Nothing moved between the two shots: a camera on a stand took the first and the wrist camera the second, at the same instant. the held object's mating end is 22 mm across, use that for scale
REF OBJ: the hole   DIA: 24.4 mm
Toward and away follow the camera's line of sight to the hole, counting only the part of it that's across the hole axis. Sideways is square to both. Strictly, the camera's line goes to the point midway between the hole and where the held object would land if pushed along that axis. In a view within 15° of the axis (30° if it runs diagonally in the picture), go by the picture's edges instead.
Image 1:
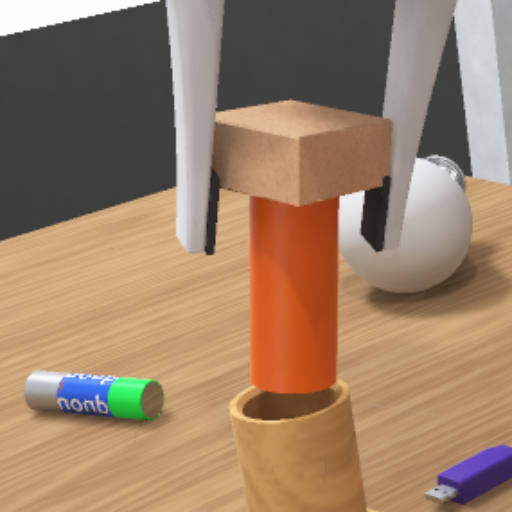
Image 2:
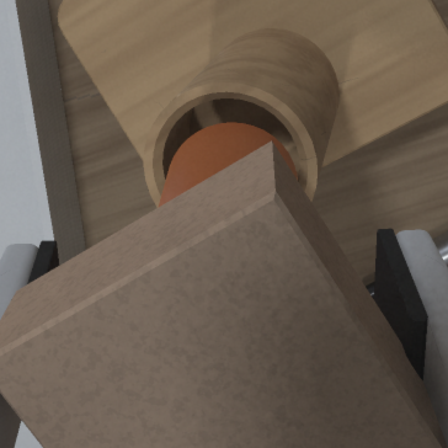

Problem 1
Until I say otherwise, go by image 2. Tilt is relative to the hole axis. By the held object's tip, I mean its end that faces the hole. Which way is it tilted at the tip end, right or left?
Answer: left

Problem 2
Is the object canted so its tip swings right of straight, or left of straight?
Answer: Left

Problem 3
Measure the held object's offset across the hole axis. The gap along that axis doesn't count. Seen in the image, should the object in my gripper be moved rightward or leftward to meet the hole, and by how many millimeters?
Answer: Leftward, 1.9 mm

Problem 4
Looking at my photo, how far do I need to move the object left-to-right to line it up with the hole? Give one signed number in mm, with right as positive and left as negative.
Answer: -1.9 mm

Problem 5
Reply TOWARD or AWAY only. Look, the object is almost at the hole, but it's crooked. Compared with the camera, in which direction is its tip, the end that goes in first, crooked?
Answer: AWAY

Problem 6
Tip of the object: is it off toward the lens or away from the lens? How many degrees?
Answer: Away from the lens, 4°

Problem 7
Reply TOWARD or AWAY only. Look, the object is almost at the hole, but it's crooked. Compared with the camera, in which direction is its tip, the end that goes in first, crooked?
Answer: AWAY
